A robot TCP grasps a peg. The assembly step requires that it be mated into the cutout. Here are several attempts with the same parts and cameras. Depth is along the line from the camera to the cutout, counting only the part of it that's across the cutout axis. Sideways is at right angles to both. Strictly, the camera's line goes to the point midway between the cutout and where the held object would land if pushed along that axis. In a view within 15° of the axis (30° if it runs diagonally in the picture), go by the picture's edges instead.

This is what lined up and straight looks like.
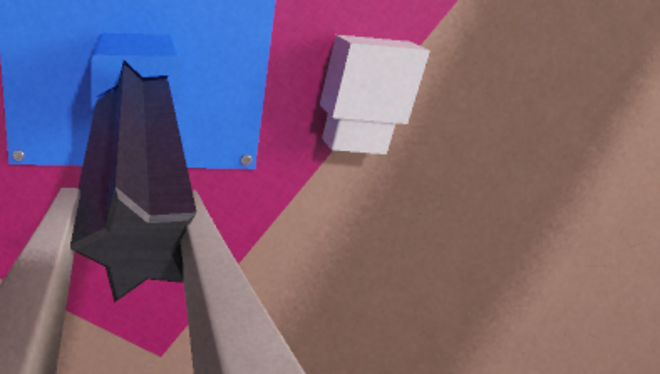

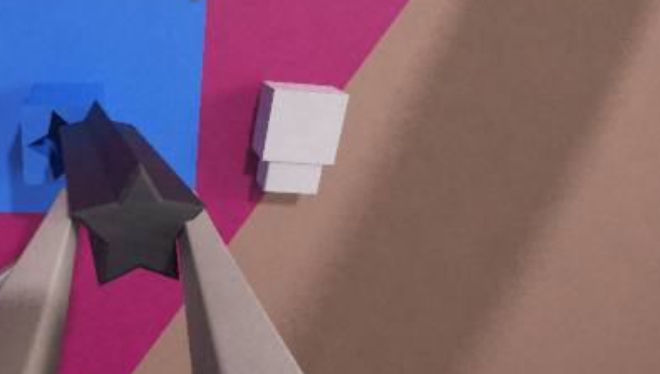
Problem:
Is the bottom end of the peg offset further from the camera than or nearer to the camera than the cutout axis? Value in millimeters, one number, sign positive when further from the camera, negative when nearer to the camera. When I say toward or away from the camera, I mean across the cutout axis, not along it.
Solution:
-6.7
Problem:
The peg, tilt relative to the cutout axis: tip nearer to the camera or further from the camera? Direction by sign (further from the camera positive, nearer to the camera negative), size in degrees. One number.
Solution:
+7

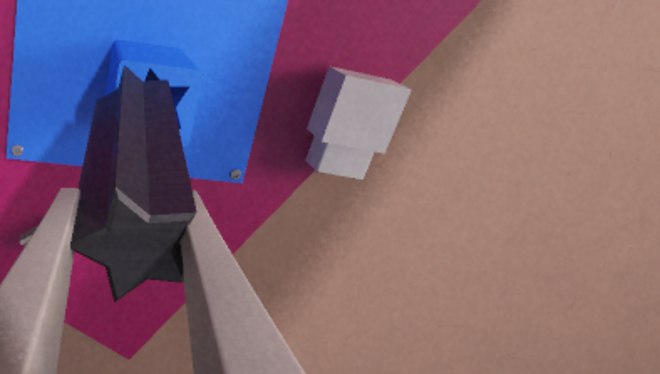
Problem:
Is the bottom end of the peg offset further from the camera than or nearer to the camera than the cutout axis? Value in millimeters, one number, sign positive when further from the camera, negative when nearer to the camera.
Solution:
-8.7

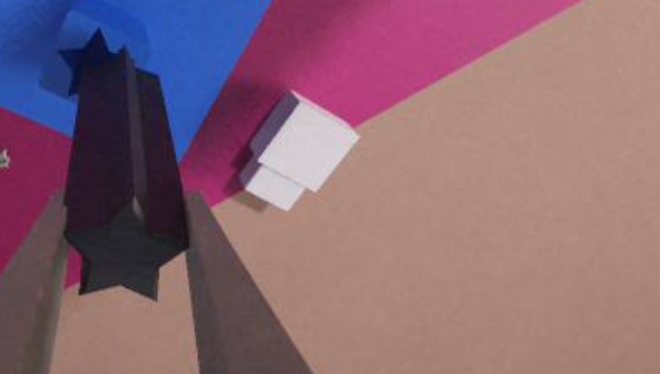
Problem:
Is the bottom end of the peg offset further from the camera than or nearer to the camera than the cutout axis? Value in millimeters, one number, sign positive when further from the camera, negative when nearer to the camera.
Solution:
+3.0
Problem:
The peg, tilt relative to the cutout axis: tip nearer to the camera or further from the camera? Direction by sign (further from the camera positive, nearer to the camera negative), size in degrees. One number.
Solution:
-3

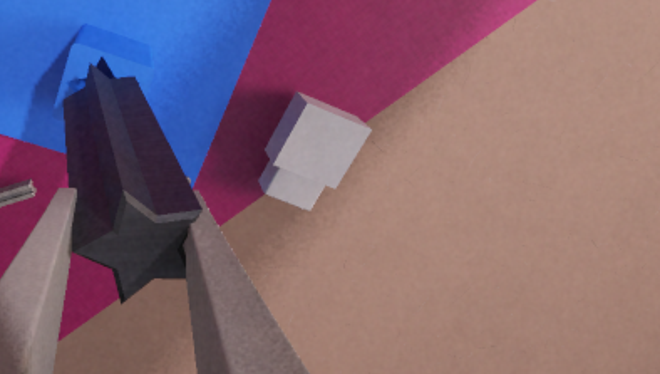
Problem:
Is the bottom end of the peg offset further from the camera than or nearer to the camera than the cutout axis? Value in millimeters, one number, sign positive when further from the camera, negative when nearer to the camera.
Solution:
-2.0

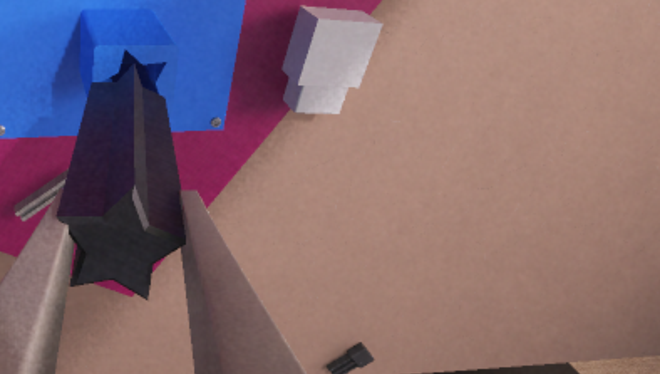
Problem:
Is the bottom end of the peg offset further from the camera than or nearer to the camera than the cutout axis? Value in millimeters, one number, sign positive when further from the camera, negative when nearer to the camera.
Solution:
-2.6
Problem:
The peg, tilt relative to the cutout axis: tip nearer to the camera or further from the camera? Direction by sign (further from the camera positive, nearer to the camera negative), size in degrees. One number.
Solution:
+13

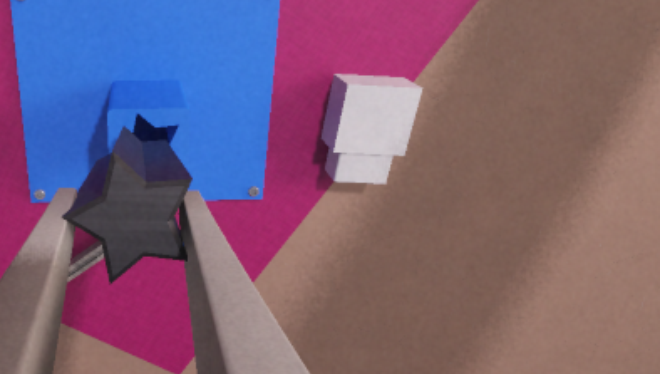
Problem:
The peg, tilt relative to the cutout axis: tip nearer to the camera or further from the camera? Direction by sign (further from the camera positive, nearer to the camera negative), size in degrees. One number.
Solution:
+16

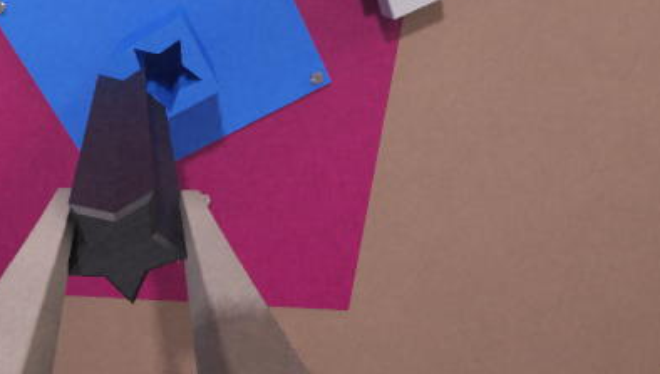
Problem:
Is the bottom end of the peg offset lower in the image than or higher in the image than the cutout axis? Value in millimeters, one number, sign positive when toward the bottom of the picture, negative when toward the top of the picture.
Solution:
+7.8
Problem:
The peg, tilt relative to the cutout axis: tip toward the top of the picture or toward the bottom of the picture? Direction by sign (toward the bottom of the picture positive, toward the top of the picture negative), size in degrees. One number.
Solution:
-2
